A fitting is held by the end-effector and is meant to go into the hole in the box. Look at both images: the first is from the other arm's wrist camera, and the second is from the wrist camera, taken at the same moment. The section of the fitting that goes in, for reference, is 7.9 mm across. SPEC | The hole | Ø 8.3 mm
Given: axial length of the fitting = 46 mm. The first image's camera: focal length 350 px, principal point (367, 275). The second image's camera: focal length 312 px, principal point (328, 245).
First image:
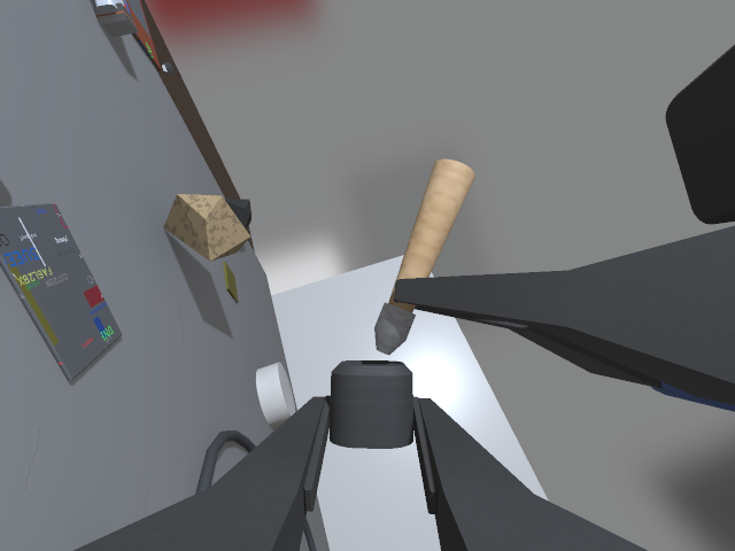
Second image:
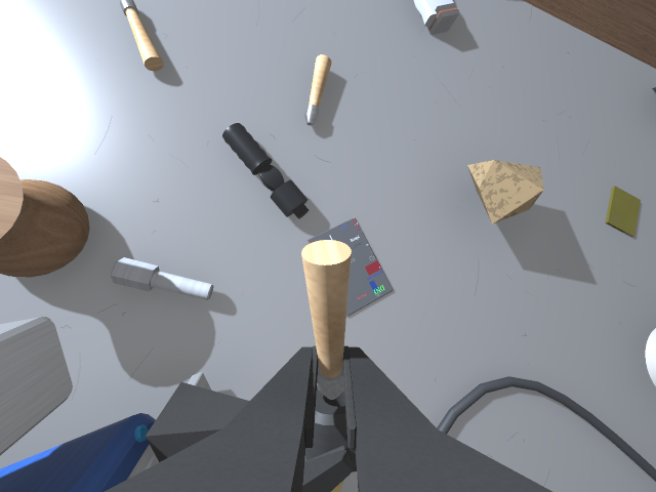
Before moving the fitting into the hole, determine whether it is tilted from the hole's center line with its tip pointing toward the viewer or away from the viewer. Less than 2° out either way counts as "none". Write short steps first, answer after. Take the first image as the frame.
If it were straight, the fitting would be seen about 87° from end-on
It's seen about 84° from end-on
Its tail end leans 87 - 84 = 3° toward the viewer, so its tip points away from the viewer
=> away

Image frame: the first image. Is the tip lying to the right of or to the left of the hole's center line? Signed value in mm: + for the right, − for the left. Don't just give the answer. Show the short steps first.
Tip at (382, 352), hole at (371, 362)
Gap along the axis ≈ 2.6 mm
Pushed straight in, it lands at (382, 363)
Its miss has a component of 11.3 px to the right
Scale that way ≈ 4.3 px/mm
Offset = 11.3 / 4.3 = 2.6 mm
=> +2.6

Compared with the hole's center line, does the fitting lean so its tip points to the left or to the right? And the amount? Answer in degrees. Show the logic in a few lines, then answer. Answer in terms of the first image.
Tip at (382, 352)
30 mm back along its center line: (429, 233)
If it were straight, that would be at (383, 226)
The difference has a component of 45.5 px to the right
At about 4.16 px/mm, that's 45.5 / 4.16 = 10.9 mm
Its tail end leans asin(10.9 / 30) = 21° that way, so its tip points to the left
=> 21° left

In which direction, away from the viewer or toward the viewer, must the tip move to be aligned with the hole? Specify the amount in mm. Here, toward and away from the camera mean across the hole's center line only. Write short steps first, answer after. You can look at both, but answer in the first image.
The first image: tip at (382, 352), hole at (371, 362)
The second image: tip at (332, 394), hole at (338, 396)
Let g be the gap along the axis, d the offset away from the first image's camera, and s the offset to the right in the first image
s ≈ 2.6 mm
In the first image it looks 2.4 mm out along the axis: 1.0 g + 0.08 d = 2.4
In the second image it looks -1.8 mm across the axis (right is positive): 0.99 d + 0.11 s = -1.8
Solving: g = 2.6 mm, d = -2.1 mm
=> 2.1 mm away
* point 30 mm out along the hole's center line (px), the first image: (372, 239)
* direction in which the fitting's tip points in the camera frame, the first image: [-0.37, 0.92, -0.08]
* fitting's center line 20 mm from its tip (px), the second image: (330, 343)
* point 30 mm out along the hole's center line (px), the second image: (339, 296)
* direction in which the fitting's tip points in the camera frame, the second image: [0.03, 0.87, 0.49]
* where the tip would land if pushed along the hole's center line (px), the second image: (331, 402)
